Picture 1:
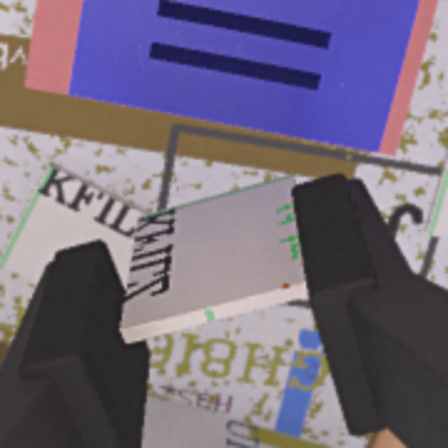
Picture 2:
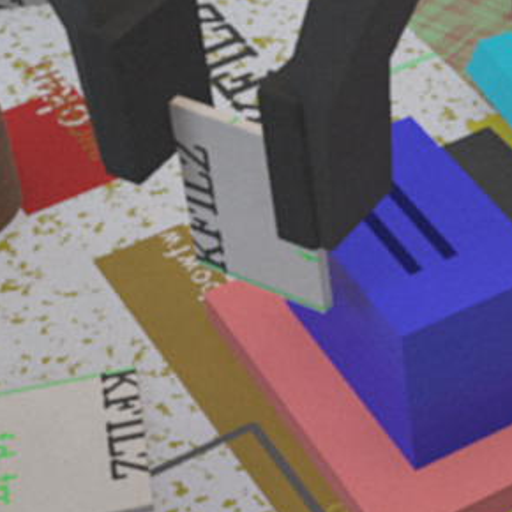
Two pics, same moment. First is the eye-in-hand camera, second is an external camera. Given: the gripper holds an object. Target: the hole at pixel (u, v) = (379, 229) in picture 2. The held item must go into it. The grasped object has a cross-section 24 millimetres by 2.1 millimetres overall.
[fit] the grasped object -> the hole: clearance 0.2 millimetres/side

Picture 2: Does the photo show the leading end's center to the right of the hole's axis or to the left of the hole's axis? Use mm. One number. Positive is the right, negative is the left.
-18.7
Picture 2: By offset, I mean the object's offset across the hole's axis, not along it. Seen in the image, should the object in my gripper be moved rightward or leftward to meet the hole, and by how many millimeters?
Rightward, 18.7 mm
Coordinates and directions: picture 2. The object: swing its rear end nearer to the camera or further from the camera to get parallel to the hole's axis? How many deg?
0 degrees
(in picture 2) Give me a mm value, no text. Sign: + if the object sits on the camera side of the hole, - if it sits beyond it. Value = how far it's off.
9.3
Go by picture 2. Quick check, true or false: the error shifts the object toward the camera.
True
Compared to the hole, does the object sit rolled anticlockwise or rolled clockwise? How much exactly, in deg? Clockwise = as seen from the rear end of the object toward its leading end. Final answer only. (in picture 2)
anticlockwise, 28 degrees
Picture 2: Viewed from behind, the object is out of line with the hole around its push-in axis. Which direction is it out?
Counterclockwise
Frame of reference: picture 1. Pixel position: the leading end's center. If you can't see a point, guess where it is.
[217, 200]
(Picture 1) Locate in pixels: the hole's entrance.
[235, 66]
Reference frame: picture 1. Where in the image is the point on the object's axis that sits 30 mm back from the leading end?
[217, 305]
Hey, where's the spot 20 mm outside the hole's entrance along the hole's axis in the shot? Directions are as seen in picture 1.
[238, 114]
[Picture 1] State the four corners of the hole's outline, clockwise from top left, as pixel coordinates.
[151, 41], [321, 74], [317, 90], [148, 58]
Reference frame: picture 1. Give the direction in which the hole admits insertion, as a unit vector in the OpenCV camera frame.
[0.00, -0.40, 0.91]
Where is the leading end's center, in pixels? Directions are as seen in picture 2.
[264, 284]
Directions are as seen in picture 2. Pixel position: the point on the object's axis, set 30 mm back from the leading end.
[240, 132]
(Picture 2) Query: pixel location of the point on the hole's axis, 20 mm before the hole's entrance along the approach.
[368, 130]
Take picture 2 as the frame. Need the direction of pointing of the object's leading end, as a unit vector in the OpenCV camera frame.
[0.03, 0.81, 0.59]
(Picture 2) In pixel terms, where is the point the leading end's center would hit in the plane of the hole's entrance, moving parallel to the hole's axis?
[264, 285]
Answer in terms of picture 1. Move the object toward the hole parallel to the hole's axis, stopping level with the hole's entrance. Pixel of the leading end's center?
[217, 200]
